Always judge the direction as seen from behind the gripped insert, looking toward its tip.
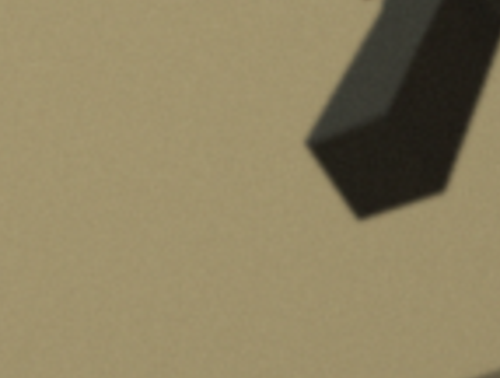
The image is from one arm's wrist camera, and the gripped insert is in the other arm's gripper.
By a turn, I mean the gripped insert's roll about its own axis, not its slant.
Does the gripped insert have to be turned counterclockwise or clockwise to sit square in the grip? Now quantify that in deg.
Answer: Clockwise, 5.6°
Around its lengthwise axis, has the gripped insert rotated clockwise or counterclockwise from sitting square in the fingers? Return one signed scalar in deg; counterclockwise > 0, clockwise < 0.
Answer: 5.6
